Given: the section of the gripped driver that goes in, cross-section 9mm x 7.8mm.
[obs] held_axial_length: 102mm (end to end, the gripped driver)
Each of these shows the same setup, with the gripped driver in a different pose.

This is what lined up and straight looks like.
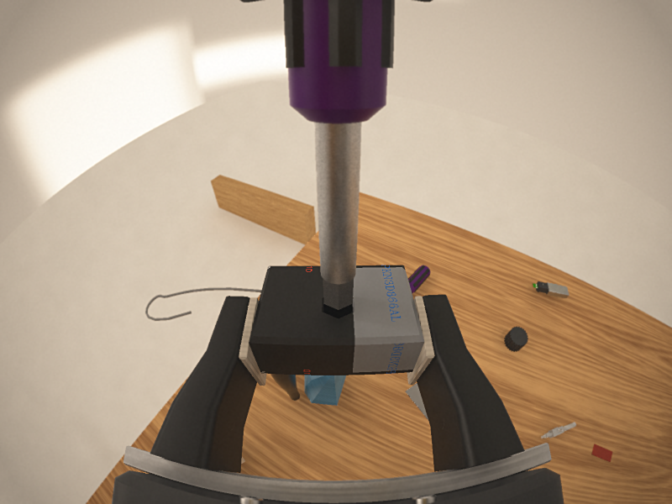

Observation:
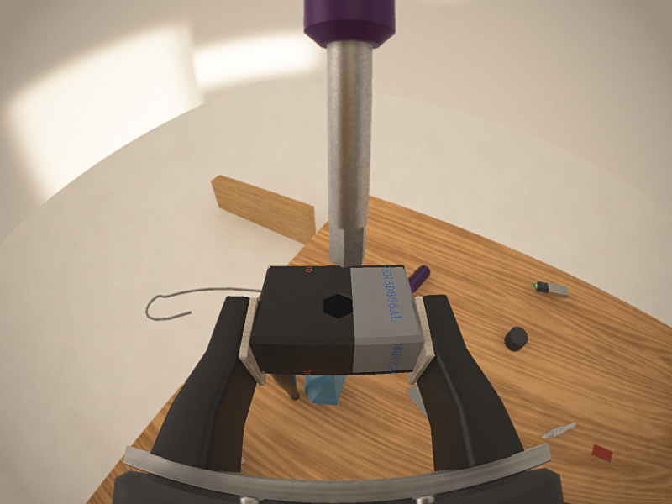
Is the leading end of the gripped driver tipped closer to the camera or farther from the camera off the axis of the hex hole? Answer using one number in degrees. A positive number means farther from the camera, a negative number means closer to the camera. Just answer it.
-8
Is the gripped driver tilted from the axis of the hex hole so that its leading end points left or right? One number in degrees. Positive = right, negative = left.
0
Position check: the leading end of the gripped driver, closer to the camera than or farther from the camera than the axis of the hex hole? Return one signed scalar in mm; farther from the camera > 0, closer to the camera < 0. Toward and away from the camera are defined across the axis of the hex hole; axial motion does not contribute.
-1
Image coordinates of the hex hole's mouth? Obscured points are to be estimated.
(338, 304)
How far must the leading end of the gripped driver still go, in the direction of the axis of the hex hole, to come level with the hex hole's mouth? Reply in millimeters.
17 mm

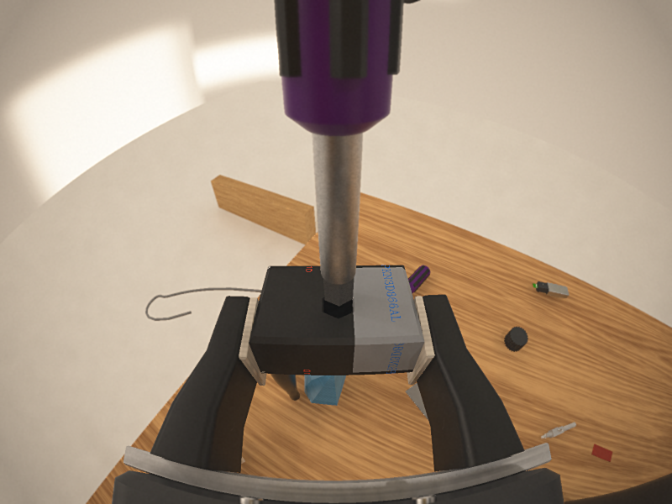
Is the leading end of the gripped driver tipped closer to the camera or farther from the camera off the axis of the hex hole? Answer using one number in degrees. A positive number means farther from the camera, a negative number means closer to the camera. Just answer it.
8
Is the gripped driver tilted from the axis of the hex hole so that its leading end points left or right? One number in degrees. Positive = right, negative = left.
0
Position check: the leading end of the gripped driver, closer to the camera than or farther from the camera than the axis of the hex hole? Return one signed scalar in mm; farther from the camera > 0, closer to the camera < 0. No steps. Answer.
2
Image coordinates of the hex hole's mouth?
(338, 304)
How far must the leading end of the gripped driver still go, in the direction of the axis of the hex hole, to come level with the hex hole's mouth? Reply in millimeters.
2 mm

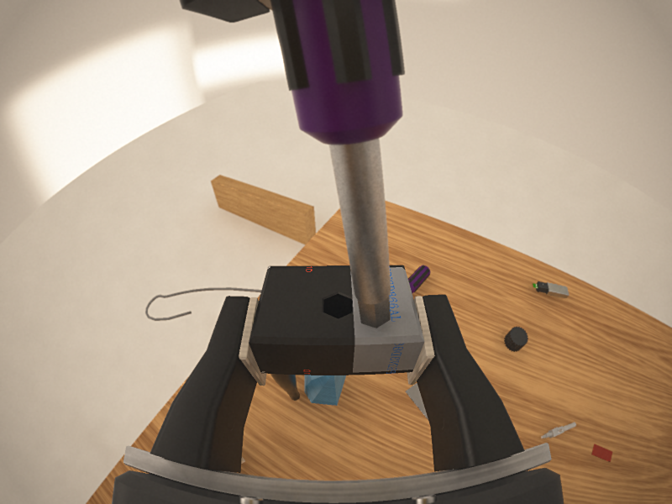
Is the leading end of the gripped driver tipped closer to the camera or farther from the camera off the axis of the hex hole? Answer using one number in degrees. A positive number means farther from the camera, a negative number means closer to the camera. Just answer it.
1
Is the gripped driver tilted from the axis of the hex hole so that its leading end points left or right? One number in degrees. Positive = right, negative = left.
9
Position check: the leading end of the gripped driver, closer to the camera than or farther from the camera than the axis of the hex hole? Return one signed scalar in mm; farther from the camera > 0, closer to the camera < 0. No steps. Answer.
-4
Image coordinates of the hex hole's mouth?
(338, 304)
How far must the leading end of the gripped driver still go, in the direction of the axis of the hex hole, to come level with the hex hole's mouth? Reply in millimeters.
1 mm

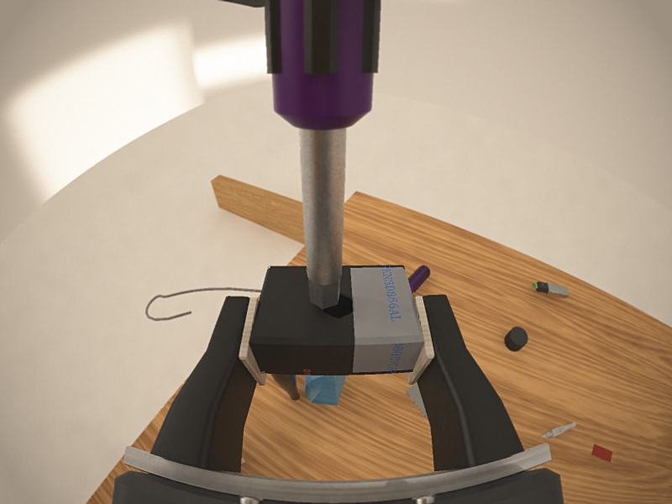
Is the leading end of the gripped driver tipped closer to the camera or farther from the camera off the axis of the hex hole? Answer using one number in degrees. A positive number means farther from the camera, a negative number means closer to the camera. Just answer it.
2
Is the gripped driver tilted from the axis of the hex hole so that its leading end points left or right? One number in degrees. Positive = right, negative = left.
-1
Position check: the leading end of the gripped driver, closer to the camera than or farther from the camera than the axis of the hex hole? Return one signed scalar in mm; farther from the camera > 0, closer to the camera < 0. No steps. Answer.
1
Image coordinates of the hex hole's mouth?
(338, 304)
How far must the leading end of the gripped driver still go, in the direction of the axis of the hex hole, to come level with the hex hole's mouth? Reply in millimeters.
2 mm

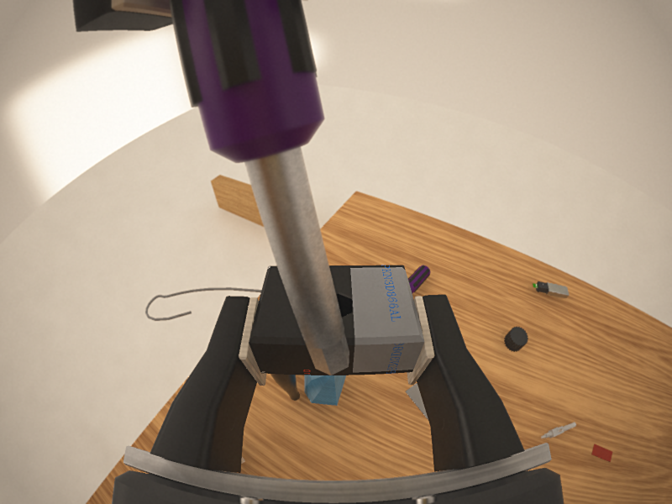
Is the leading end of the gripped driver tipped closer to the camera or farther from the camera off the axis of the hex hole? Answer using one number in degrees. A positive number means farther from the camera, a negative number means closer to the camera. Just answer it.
-8
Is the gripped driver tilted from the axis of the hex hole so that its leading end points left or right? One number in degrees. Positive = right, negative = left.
11
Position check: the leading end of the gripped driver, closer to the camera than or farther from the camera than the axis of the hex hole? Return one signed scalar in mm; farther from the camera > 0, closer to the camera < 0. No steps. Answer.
-19
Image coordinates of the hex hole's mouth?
(338, 304)
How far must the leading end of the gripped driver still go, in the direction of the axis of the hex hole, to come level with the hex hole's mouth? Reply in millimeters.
1 mm

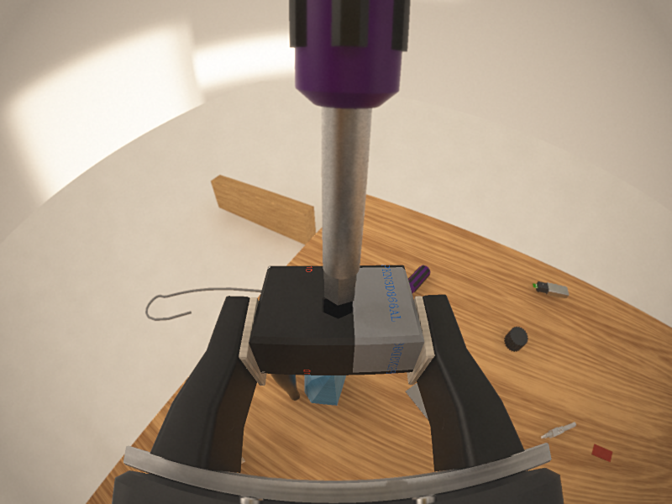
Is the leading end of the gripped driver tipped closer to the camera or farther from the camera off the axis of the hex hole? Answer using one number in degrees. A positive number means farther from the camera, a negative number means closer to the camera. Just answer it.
2
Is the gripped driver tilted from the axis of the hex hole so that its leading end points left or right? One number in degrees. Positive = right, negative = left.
-1
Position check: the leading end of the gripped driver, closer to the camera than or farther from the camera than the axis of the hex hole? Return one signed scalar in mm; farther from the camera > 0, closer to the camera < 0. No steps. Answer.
-1
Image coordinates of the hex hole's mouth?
(338, 304)
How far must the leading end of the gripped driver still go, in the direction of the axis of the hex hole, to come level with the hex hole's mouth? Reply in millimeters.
6 mm

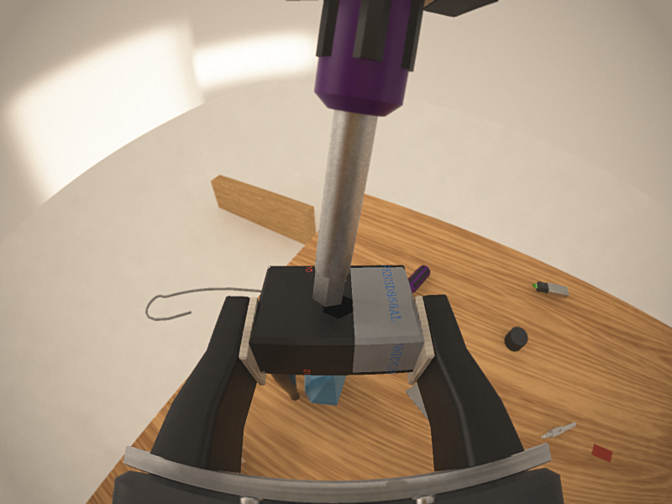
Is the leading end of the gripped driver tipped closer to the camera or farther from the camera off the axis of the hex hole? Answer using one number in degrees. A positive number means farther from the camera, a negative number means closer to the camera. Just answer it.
-5
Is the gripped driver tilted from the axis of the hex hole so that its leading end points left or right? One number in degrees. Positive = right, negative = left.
-8
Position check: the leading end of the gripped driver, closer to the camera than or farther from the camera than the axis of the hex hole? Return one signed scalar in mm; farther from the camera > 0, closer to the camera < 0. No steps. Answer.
-1
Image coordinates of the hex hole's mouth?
(338, 304)
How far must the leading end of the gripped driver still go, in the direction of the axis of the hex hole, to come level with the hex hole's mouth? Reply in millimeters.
4 mm
